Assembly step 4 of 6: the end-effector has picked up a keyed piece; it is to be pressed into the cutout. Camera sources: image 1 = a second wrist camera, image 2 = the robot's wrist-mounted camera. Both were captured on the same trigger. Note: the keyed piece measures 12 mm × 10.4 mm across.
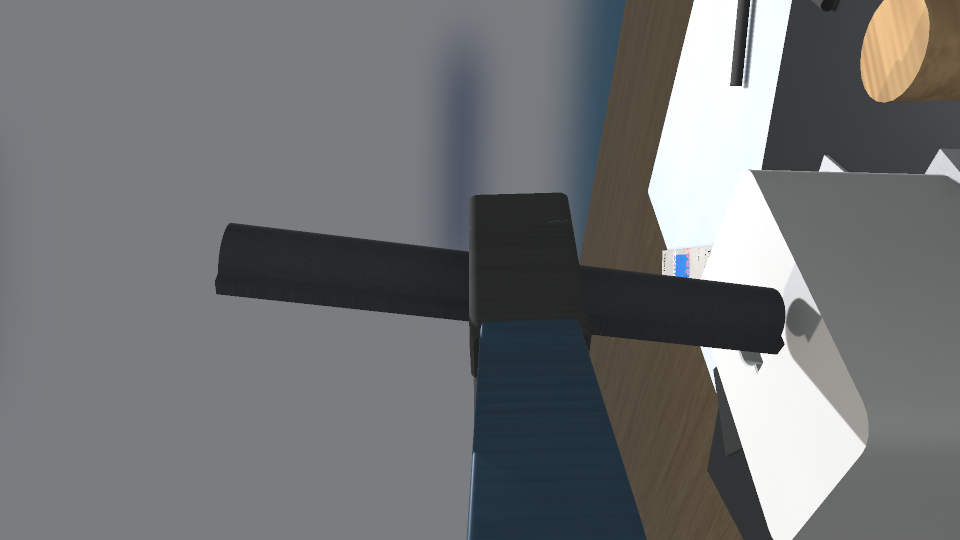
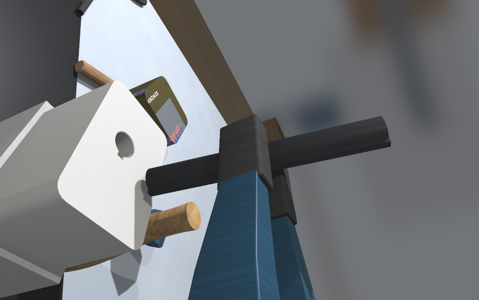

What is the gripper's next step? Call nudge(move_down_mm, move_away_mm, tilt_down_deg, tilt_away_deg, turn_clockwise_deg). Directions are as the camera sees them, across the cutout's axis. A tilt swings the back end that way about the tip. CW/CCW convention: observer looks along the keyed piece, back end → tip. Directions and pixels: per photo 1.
nudge(3.6, 16.9, 5, 5, 1)
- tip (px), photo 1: (768, 318)
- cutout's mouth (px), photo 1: (748, 338)
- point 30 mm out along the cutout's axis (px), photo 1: (594, 335)
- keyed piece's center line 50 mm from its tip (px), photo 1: (477, 284)
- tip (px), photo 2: (152, 181)
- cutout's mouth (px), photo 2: (125, 144)
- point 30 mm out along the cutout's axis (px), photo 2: (191, 119)
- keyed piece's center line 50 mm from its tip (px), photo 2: (274, 154)
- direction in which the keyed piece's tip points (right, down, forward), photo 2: [-0.96, 0.22, 0.18]
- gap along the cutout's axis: 4.0 mm
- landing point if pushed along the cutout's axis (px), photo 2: (144, 183)
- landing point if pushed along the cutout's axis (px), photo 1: (790, 318)
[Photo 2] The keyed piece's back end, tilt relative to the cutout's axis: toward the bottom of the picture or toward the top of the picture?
down
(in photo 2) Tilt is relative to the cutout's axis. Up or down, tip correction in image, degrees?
Down 6°
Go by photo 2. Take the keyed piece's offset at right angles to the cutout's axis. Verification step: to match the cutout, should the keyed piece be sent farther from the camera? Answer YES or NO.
NO
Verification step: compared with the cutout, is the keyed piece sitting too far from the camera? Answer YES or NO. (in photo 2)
YES
